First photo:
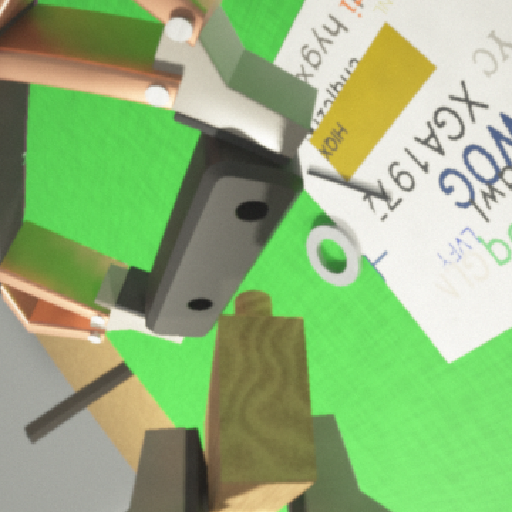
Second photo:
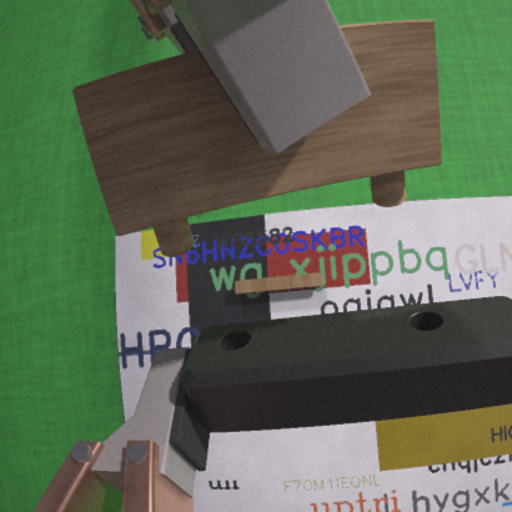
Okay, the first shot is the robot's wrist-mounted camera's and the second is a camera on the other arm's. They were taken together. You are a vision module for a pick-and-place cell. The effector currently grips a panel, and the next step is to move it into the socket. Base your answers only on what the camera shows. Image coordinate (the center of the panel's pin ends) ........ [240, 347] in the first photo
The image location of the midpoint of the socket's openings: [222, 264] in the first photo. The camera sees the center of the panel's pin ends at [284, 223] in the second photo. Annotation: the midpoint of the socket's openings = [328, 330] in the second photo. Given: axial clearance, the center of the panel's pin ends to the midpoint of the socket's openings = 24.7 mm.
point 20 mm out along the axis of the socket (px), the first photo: [227, 338]
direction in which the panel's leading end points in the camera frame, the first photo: [-0.03, -0.93, 0.37]
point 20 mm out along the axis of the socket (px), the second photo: [315, 244]
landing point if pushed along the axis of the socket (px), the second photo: [304, 330]
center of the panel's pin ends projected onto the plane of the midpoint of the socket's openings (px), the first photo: [232, 252]
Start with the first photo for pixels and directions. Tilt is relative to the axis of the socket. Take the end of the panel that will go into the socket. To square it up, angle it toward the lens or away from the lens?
Toward the lens
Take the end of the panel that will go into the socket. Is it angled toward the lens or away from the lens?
Away from the lens
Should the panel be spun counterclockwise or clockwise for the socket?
Clockwise
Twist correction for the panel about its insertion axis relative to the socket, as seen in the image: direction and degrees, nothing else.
clockwise 13°
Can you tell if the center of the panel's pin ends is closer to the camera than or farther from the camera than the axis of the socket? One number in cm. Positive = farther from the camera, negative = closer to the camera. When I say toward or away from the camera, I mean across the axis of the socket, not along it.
-0.5
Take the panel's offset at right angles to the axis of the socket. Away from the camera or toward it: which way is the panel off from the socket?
toward
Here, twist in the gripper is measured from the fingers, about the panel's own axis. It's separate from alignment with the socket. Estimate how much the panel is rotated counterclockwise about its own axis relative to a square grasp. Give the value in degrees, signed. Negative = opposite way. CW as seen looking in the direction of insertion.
-9
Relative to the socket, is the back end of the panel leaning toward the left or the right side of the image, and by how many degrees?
Toward the left side, 2 degrees
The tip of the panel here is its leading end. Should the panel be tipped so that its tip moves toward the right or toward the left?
Its tip should move toward the left.
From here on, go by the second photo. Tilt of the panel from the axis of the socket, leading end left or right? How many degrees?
right, 1°
